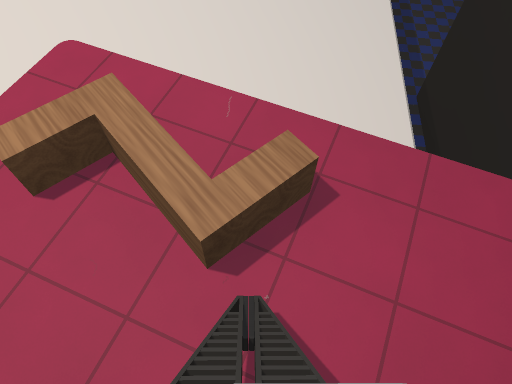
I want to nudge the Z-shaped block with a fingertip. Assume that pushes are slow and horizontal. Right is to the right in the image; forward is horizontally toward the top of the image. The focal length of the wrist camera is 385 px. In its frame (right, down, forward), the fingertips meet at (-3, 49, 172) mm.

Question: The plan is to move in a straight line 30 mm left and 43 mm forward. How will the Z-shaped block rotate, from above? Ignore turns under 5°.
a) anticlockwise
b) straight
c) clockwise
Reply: b
